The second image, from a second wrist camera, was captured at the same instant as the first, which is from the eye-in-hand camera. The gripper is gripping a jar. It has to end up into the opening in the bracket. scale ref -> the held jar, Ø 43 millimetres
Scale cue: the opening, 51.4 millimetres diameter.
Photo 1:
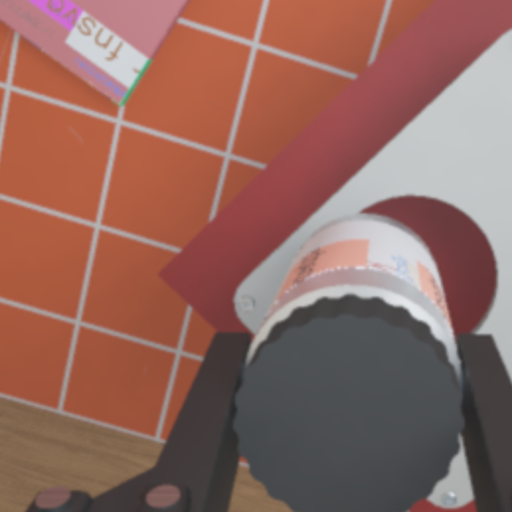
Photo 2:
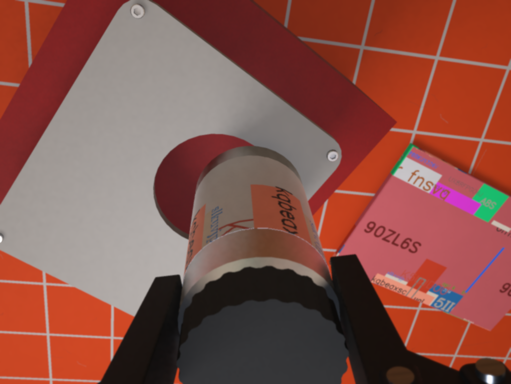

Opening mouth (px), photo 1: (411, 280)
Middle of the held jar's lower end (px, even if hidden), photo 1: (364, 285)
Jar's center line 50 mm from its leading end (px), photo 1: (357, 347)
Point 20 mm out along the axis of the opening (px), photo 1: (411, 302)
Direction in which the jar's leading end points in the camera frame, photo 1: [-0.01, -0.26, 0.97]
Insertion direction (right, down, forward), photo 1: [0.02, -0.28, 0.96]
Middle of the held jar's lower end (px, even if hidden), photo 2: (249, 193)
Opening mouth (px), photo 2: (216, 192)
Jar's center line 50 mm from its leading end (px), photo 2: (255, 269)
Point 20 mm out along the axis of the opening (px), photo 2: (216, 216)
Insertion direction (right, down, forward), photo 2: [-0.08, -0.44, 0.89]
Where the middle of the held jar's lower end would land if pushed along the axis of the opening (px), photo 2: (248, 187)
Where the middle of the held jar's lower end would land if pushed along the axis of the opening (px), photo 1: (365, 279)
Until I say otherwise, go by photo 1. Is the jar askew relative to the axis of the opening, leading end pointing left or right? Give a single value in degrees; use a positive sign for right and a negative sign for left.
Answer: -2
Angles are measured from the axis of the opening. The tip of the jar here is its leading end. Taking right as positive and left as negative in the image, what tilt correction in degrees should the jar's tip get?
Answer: 2°
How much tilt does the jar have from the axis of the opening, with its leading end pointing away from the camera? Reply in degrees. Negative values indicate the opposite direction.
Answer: +1
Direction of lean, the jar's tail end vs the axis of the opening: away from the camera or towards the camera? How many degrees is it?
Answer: Towards, 1°
